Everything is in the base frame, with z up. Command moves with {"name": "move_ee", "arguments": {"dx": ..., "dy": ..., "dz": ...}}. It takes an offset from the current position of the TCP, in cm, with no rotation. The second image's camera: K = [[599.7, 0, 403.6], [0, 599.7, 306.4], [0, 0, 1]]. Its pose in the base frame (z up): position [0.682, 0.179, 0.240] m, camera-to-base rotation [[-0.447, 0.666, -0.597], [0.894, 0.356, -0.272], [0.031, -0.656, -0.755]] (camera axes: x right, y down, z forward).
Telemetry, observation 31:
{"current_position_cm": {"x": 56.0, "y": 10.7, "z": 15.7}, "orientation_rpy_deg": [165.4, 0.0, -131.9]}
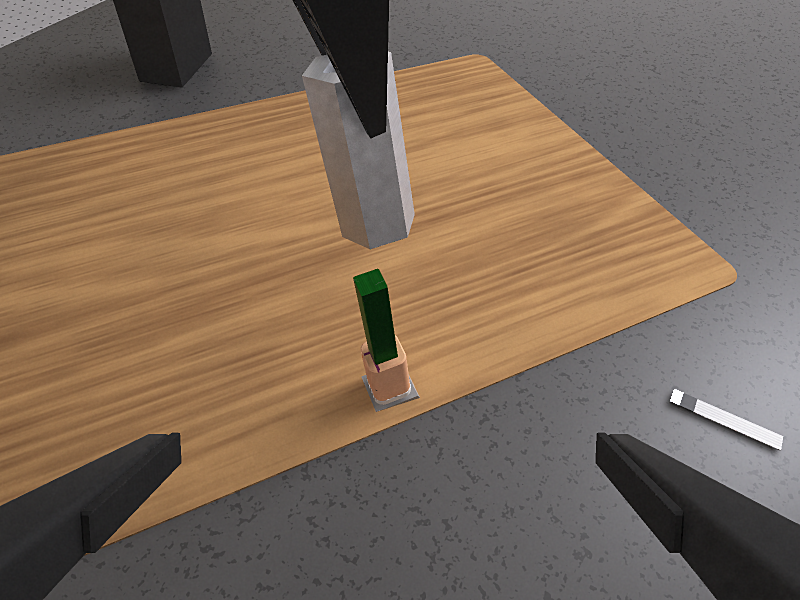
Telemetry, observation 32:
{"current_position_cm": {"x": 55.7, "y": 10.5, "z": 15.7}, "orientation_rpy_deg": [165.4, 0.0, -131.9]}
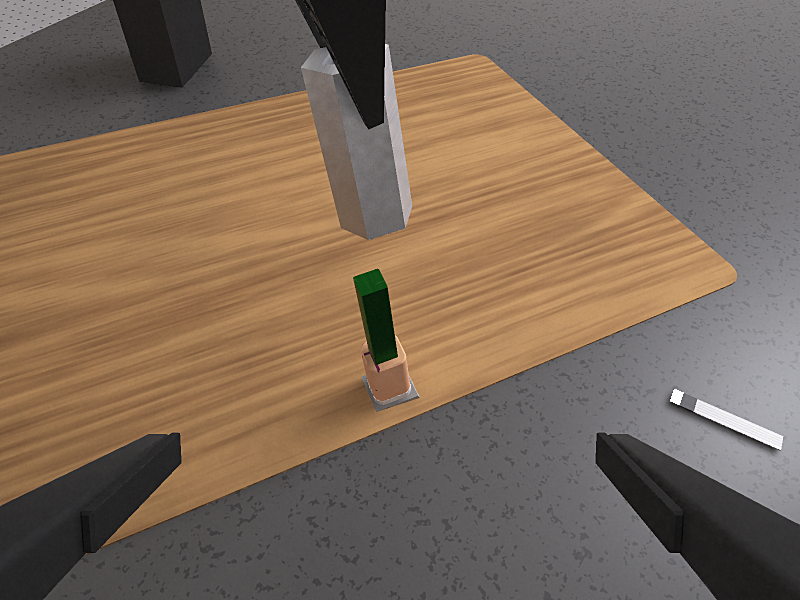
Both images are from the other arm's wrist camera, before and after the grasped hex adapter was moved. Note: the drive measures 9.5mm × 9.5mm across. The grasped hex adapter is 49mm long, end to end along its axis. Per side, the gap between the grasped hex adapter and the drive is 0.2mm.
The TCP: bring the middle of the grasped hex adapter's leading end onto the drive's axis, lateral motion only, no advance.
{"name": "move_ee", "arguments": {"dx": 0.4, "dy": -0.4, "dz": -0.1}}
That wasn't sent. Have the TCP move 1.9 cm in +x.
{"name": "move_ee", "arguments": {"dx": 1.9, "dy": 0.0, "dz": 0.0}}
